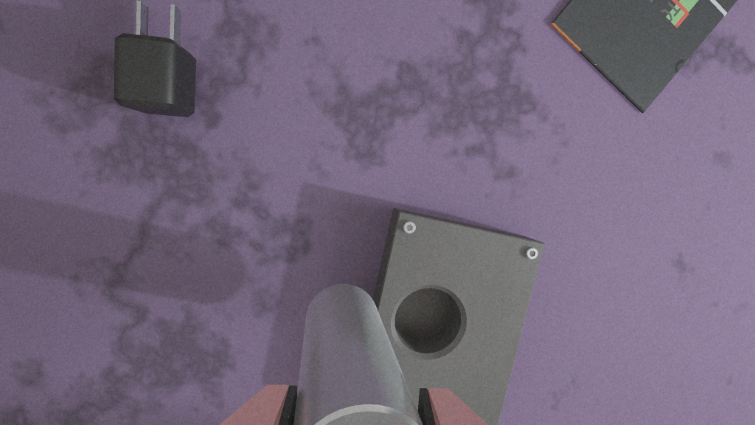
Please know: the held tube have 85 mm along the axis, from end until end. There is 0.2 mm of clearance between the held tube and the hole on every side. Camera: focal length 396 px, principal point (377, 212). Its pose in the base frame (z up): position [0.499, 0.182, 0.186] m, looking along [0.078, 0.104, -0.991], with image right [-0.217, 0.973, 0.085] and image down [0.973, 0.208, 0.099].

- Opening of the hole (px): (429, 322)
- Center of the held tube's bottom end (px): (342, 318)
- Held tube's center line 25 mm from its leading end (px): (345, 345)
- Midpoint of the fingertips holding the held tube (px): (358, 405)
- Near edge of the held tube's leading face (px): (331, 285)
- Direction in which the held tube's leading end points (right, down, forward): [-0.14, -0.10, 0.99]
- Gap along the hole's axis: 7.7 mm
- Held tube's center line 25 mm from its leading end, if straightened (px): (342, 345)
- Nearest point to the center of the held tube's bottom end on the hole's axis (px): (433, 329)
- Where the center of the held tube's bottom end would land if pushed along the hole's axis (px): (342, 312)
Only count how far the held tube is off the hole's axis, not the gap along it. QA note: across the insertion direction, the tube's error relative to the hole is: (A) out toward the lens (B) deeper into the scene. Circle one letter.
A
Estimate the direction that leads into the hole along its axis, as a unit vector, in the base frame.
[0.00, 0.00, -1.00]
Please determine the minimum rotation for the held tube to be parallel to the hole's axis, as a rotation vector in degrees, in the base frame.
[3, 0, 0]
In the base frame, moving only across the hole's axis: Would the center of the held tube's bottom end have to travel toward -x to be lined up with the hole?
Yes
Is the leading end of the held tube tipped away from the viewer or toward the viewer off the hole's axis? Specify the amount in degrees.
1 degree toward
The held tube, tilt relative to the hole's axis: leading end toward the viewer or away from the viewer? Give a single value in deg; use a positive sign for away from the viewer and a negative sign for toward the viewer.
-1
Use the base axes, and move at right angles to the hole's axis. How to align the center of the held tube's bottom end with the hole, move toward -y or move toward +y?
+y
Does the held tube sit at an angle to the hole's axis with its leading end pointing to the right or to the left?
Left
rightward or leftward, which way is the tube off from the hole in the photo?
leftward
